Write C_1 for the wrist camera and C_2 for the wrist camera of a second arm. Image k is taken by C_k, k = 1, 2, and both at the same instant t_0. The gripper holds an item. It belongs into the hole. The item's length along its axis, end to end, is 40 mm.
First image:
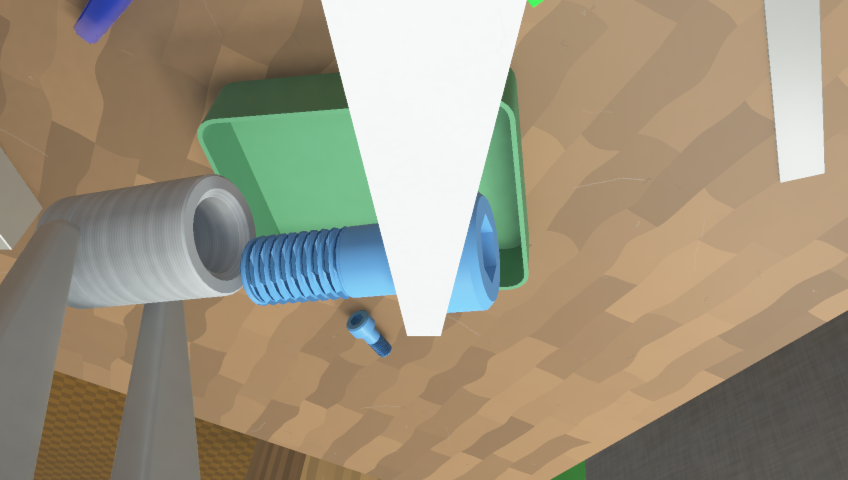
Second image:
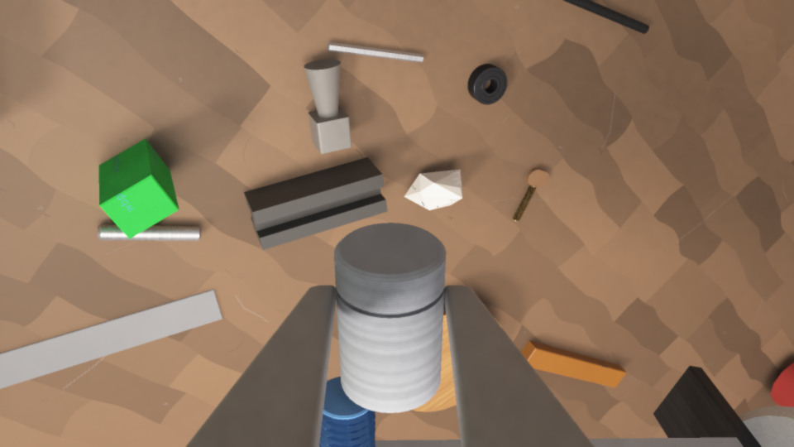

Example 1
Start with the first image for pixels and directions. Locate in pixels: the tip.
x=258, y=271

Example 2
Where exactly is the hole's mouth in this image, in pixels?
x=223, y=234

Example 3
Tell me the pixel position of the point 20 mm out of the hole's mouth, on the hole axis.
x=335, y=220

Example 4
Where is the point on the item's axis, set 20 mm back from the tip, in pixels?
x=366, y=260

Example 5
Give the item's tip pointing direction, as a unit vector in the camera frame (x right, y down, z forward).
[-0.95, 0.10, 0.30]

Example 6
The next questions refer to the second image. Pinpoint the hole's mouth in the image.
x=390, y=377

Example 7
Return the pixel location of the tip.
x=345, y=395

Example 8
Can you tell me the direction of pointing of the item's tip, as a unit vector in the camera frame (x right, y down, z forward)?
[0.02, -0.88, -0.47]

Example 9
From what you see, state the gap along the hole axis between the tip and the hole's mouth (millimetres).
1.4

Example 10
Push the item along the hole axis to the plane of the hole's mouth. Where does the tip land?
x=344, y=389

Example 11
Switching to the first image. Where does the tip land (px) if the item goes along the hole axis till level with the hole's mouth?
x=251, y=271

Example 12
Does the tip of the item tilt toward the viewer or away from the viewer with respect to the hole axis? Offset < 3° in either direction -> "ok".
ok

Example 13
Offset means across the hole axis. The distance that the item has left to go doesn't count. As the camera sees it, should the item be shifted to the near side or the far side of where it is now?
the near side

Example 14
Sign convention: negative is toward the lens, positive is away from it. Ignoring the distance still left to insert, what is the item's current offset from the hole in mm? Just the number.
6.7

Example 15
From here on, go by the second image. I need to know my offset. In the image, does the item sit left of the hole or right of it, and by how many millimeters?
Left of it, 9.0 mm

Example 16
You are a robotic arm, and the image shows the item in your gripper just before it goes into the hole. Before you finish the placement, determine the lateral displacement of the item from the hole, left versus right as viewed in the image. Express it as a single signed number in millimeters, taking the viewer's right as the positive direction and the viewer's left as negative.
-9.0 mm
